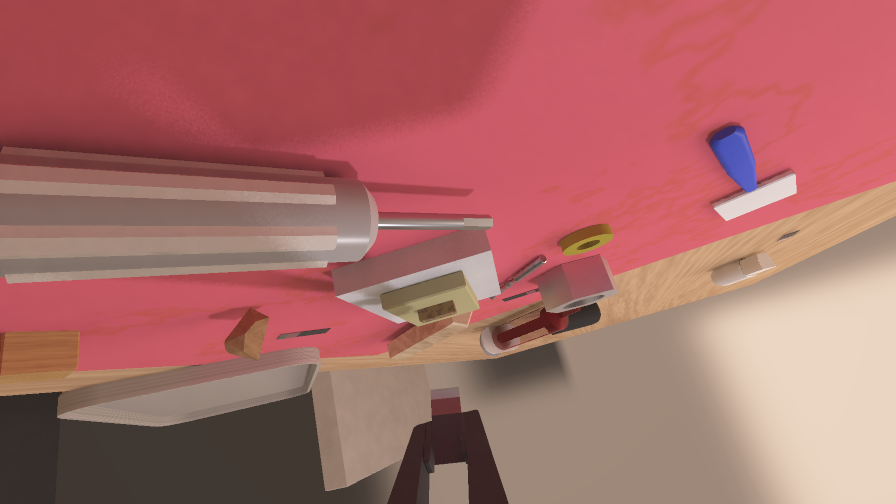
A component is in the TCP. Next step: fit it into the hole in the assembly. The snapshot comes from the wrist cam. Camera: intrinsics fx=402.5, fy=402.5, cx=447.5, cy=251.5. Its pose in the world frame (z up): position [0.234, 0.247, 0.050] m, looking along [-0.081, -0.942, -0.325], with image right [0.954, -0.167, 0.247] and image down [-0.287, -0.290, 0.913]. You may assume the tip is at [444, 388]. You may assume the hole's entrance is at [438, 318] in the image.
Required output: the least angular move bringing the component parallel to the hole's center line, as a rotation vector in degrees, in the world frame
[30, 3, 0]
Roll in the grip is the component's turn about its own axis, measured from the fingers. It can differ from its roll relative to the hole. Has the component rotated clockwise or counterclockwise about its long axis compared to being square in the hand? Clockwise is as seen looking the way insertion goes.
clockwise
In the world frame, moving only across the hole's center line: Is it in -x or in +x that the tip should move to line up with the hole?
+x
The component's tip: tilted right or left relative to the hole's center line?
right
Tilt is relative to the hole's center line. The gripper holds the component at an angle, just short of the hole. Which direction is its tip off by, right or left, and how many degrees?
Right, 8 degrees
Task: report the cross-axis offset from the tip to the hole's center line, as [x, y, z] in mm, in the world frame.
[4.0, -1.4, 0.0]
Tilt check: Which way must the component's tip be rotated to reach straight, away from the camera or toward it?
The tip must be rotated 30° toward the camera.
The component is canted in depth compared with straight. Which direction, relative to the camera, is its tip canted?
Away from the camera
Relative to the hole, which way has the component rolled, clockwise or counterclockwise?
clockwise
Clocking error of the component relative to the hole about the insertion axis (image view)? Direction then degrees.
CW 11 deg
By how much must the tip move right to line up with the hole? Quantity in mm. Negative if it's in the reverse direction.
+4.2
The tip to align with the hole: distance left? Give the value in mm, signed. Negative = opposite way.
-4.2
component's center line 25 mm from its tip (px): [450, 458]
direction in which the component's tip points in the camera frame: [-0.08, -0.66, 0.75]
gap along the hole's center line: 26.1 mm
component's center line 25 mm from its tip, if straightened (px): [462, 461]
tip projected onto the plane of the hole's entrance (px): [428, 320]
